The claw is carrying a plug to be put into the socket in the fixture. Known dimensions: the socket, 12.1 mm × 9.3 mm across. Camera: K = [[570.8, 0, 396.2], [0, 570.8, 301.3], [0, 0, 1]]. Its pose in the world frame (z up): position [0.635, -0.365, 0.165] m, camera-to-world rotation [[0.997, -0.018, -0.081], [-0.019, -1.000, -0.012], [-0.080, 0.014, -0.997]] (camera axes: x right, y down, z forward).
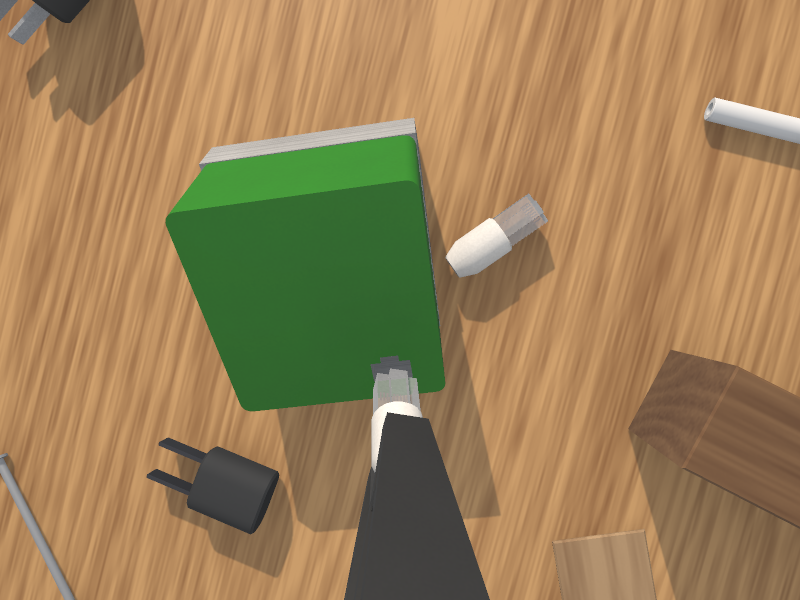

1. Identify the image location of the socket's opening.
(391, 370)
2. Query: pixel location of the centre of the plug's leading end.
(394, 383)
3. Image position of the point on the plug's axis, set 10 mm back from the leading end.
(396, 407)
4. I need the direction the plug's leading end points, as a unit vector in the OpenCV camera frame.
[-0.04, -0.52, 0.85]
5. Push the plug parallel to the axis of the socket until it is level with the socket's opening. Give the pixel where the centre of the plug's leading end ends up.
(394, 362)
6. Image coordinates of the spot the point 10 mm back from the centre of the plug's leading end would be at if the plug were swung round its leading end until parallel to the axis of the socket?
(394, 408)
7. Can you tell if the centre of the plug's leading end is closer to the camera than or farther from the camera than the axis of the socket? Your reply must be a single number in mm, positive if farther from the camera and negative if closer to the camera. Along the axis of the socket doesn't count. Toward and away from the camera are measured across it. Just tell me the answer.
-4
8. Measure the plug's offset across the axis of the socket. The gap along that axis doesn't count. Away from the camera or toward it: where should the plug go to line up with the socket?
Away from it
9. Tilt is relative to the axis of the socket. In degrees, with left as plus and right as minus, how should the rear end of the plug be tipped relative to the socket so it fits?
+3°
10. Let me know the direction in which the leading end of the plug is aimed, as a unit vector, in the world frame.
[-0.10, 0.51, -0.85]
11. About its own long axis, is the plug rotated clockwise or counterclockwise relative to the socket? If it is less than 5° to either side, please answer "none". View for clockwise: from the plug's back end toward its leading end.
clockwise
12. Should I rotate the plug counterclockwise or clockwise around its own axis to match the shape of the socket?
counterclockwise
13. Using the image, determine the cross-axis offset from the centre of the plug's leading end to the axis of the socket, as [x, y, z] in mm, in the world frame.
[-1.1, -2.9, -1.8]
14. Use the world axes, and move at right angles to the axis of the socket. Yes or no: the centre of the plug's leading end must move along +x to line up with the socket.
no
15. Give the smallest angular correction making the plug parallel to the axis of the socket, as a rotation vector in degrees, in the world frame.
[3, -2, -2]
